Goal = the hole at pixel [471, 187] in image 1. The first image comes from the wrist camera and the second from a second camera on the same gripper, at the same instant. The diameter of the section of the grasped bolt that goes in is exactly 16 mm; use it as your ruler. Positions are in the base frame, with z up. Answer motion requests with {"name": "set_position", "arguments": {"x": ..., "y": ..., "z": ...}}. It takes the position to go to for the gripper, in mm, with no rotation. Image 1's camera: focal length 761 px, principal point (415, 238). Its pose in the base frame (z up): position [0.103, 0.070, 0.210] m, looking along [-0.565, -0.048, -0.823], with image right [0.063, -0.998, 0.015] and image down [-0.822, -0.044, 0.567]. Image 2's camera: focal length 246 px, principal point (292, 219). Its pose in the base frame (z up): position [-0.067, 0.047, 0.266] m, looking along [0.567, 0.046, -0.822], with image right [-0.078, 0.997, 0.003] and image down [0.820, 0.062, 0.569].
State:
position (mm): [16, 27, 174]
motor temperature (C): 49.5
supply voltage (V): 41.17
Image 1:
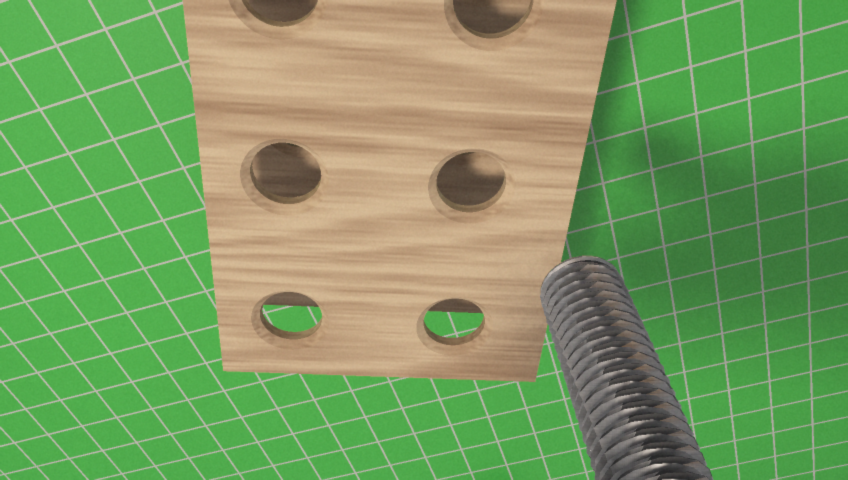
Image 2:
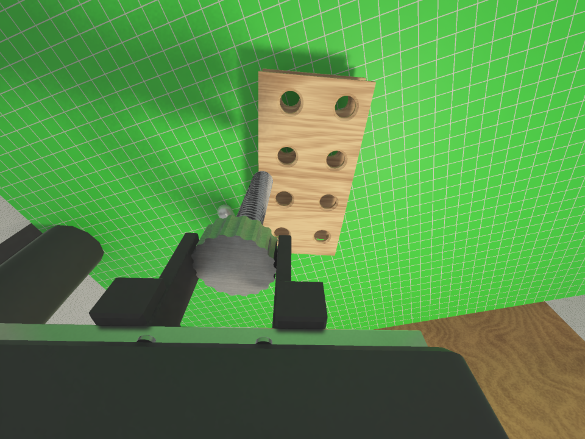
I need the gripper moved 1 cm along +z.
{"name": "set_position", "arguments": {"x": 16, "y": 27, "z": 184}}

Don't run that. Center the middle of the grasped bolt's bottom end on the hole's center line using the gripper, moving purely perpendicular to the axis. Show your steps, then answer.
Now at [16, 27, 174]
Move by [-4, 17, 0]
x: 16 - 4 = 12
y: 27 + 17 = 44
z: 174 + 0 = 174
Final answer: {"name": "set_position", "arguments": {"x": 12, "y": 44, "z": 174}}
